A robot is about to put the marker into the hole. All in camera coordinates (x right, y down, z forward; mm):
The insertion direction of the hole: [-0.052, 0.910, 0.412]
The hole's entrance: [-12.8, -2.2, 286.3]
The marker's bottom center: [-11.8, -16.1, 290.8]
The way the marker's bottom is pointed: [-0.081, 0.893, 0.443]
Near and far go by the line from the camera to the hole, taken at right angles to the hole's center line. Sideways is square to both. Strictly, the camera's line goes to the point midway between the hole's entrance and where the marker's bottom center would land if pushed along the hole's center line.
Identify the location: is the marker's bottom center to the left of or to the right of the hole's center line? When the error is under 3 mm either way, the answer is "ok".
ok
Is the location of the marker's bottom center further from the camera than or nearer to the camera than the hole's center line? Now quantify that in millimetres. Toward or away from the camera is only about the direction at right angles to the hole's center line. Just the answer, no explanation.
Further, 10 mm
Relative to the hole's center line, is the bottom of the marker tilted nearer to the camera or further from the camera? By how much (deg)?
Further, 2°
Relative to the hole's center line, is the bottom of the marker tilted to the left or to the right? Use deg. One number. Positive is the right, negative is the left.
-2
